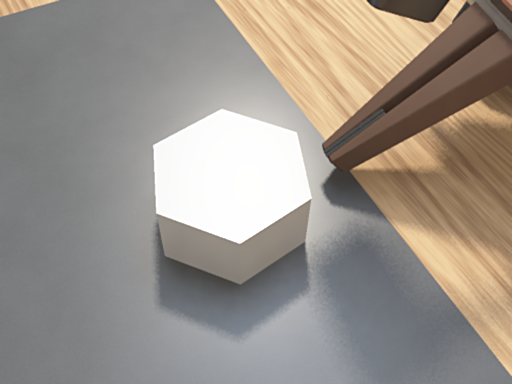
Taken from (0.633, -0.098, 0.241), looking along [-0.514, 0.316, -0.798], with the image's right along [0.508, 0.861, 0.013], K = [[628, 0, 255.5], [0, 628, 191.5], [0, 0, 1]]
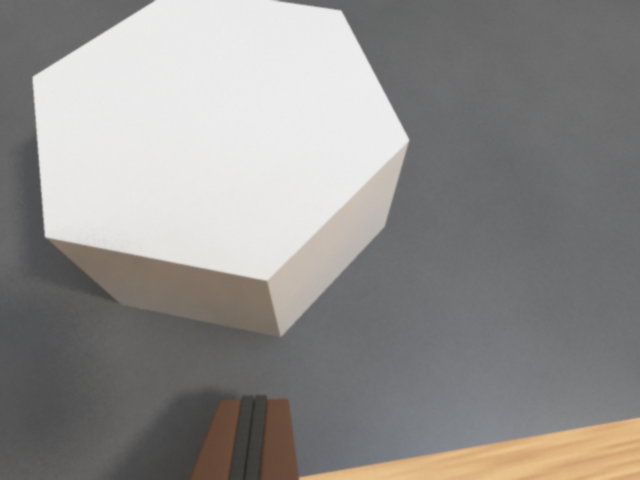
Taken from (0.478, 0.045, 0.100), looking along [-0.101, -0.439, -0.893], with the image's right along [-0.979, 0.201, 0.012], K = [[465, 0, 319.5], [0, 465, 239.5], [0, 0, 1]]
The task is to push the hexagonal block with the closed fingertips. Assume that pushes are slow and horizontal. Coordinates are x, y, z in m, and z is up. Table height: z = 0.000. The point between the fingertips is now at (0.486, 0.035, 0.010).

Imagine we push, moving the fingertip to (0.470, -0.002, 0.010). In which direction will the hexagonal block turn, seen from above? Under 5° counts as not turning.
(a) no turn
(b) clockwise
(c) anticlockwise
c
